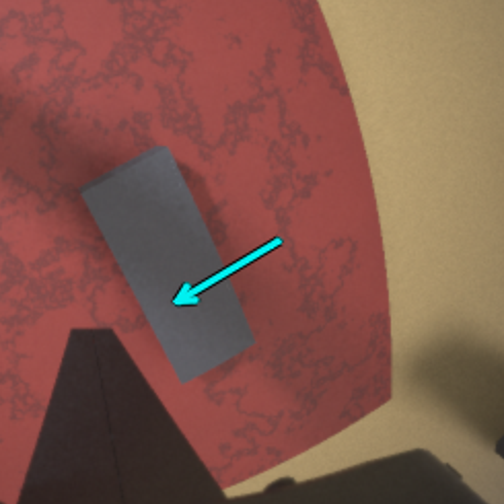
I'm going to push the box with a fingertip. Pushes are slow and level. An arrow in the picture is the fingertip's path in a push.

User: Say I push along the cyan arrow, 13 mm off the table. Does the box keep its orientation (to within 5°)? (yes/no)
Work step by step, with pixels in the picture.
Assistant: The push goes from (278, 241) to (177, 301).
In the picture, it goes mostly left.
The center of mass is at (172, 269).
The push's line passes below the center of mass.
Pushing left, below the center of mass, turns it clockwise.
Answer: no
